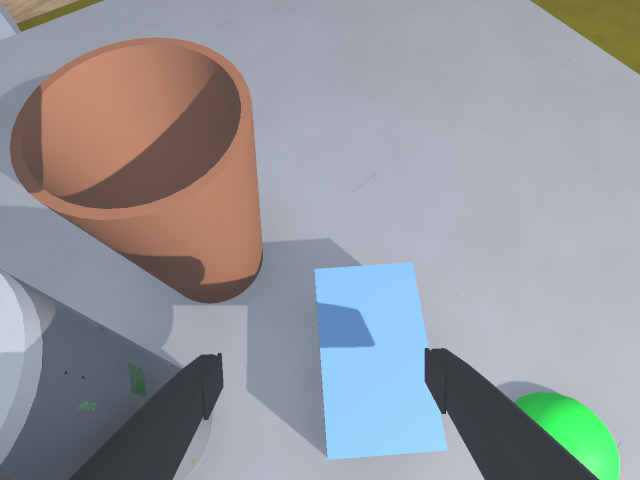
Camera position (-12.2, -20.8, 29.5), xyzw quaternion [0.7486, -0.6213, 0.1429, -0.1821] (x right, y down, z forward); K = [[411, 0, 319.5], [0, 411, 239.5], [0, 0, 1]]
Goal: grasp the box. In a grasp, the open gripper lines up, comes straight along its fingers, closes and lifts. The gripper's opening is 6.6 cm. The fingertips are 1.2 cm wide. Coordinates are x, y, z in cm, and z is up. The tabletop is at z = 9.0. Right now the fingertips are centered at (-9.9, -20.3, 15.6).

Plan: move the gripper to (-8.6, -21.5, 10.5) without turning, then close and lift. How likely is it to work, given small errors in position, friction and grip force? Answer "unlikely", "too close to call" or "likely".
likely

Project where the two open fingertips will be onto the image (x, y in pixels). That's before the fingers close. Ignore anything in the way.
(281, 365) and (428, 361)

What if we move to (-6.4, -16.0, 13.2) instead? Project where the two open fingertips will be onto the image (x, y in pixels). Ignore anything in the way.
(164, 276) and (318, 272)

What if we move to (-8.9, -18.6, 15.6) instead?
(184, 330) and (376, 325)

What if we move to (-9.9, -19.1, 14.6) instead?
(198, 368) and (385, 363)

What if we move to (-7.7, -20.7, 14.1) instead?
(259, 320) and (432, 316)
